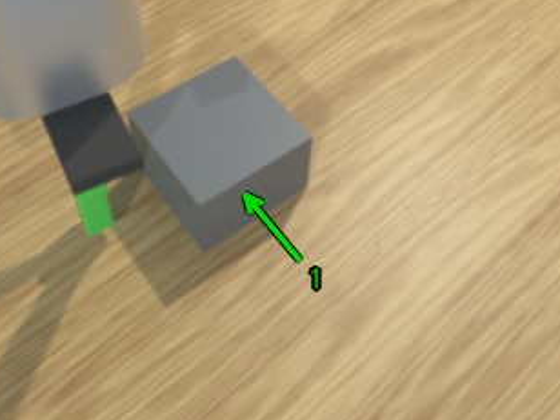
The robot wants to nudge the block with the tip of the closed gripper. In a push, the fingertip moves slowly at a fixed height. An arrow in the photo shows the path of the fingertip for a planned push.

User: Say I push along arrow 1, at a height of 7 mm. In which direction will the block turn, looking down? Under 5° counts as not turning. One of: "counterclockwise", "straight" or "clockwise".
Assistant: straight
